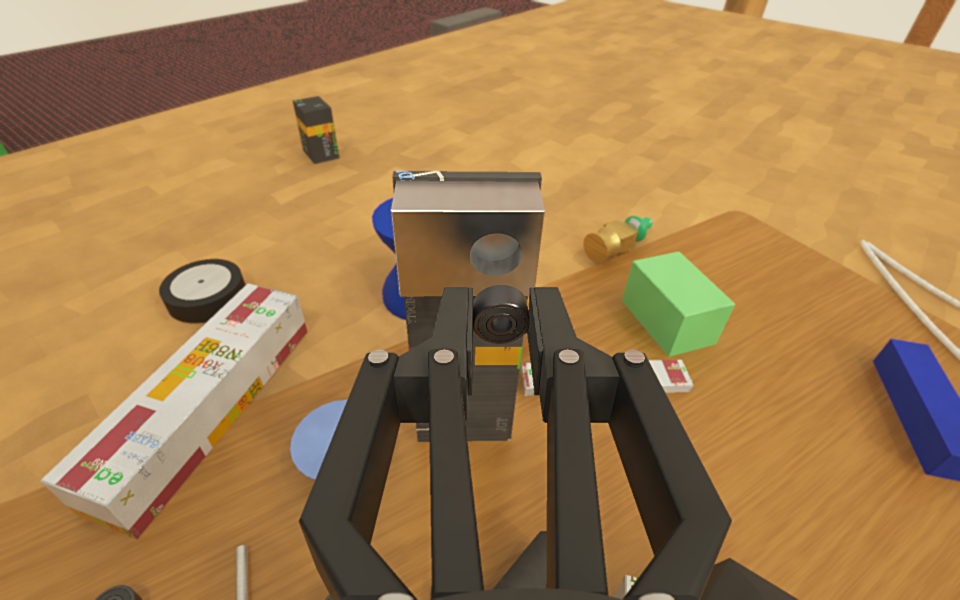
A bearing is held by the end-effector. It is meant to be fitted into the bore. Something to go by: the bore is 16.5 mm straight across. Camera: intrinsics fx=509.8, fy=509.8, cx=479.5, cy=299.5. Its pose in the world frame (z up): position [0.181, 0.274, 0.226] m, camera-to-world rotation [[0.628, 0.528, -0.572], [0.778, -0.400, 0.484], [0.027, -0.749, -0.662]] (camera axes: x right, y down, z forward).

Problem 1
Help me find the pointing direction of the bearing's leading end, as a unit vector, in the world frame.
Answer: [-0.80, 0.60, 0.00]
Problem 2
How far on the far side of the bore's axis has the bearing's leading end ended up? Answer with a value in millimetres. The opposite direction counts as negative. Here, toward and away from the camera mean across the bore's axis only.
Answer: +6.2
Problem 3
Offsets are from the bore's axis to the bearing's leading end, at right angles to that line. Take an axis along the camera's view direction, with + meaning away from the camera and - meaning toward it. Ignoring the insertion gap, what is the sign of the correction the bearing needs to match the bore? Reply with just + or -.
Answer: -
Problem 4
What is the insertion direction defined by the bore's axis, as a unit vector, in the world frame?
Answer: [-0.80, 0.60, 0.00]
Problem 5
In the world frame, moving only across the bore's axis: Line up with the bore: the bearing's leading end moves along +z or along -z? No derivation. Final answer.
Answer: +z
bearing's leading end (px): [499, 305]
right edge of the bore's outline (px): [522, 252]
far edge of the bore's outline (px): [497, 275]
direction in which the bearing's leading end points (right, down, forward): [-0.03, -0.66, 0.75]
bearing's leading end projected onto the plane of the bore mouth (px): [496, 270]
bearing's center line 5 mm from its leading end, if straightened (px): [500, 317]
